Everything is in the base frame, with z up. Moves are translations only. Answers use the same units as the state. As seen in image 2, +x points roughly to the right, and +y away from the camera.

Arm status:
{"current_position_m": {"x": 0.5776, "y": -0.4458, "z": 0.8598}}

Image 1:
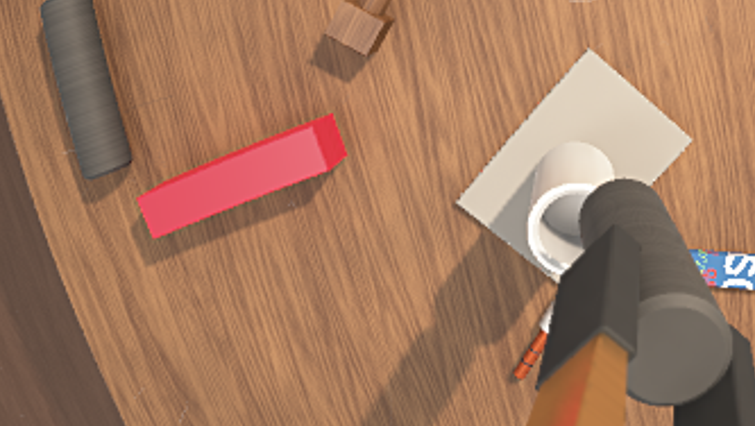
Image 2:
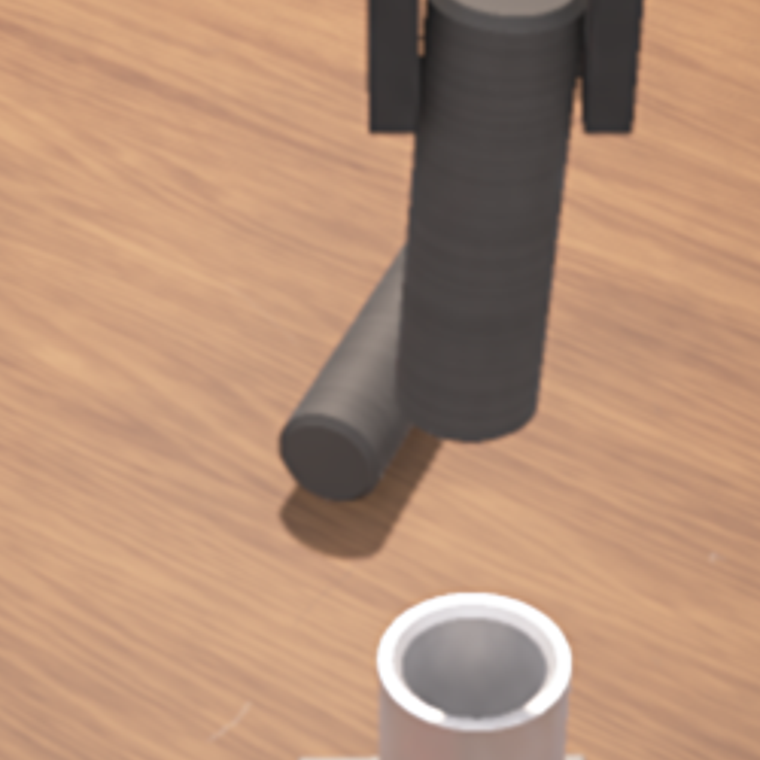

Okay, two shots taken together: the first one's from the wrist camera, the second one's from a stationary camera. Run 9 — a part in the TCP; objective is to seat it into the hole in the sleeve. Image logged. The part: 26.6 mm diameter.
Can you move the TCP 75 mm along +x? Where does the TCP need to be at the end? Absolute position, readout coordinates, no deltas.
{"x": 0.6526, "y": -0.4458, "z": 0.8598}
